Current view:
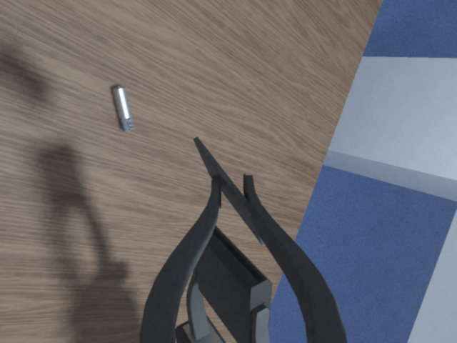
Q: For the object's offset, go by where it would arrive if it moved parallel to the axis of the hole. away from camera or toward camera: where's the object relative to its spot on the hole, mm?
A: away from camera, 7.4 mm
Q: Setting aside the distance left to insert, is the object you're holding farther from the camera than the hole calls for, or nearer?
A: Farther
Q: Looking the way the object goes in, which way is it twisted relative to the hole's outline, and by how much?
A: Clockwise, 1.9°
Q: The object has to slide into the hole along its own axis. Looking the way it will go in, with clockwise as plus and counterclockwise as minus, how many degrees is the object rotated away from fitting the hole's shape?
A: +1.9°
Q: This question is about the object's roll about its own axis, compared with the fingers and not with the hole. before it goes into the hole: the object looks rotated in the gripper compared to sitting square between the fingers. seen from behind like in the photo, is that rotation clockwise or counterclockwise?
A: counterclockwise
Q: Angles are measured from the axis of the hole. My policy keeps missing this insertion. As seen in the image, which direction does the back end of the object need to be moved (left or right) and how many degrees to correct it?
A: Right, 8.3 degrees
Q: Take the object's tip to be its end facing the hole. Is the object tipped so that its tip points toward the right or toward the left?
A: Its tip points toward the right.
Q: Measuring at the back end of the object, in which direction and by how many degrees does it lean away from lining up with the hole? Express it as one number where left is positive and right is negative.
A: +8.3°
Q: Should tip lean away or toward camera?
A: toward
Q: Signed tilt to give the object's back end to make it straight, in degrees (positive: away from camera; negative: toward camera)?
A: +32.3°
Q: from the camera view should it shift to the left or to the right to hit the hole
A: to the left
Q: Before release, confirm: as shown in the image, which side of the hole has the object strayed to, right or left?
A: Right
